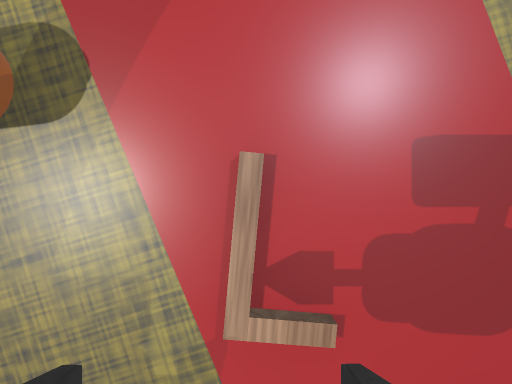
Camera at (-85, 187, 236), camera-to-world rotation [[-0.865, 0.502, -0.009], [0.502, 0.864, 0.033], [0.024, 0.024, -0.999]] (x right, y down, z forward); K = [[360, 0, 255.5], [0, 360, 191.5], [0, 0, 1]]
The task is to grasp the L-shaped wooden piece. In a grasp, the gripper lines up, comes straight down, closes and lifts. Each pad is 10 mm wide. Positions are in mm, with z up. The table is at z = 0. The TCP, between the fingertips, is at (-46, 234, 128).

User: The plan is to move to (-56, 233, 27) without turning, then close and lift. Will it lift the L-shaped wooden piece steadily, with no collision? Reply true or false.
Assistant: false

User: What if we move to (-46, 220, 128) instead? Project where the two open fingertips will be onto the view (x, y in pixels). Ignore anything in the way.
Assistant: (58, 342) and (318, 342)

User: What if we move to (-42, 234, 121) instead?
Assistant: (82, 374) and (324, 373)
